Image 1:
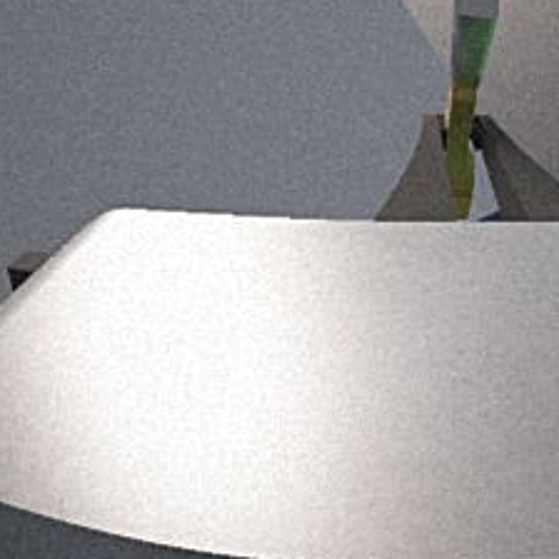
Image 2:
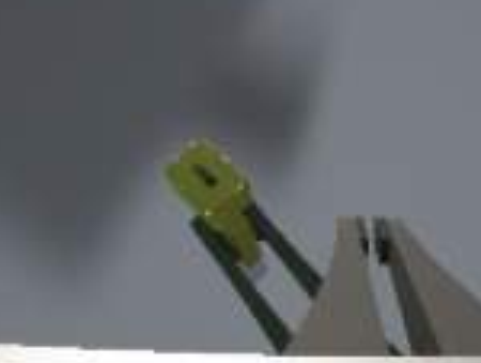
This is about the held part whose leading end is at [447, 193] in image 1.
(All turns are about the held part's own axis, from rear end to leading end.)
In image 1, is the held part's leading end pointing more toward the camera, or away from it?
Away
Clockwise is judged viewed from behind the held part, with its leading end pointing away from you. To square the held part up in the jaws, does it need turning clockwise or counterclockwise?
Counterclockwise
